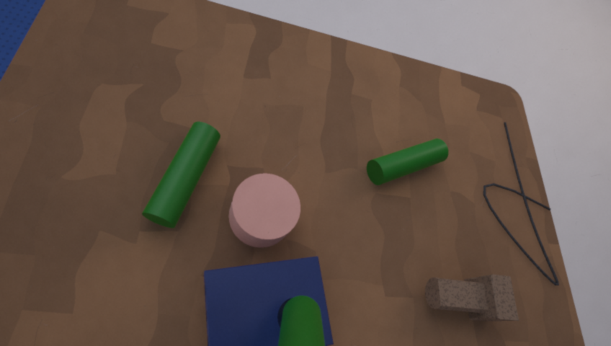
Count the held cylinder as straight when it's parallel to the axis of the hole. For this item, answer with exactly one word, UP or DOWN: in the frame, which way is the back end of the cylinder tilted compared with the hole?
DOWN

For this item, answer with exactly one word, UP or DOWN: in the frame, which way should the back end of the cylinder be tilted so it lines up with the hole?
UP

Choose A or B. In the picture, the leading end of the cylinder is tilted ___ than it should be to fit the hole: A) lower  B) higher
B

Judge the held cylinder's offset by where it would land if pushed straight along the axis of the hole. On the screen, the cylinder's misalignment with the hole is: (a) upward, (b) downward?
(a) upward

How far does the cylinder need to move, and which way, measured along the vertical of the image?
0.8 mm toward the bottom

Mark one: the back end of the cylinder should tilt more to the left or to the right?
right
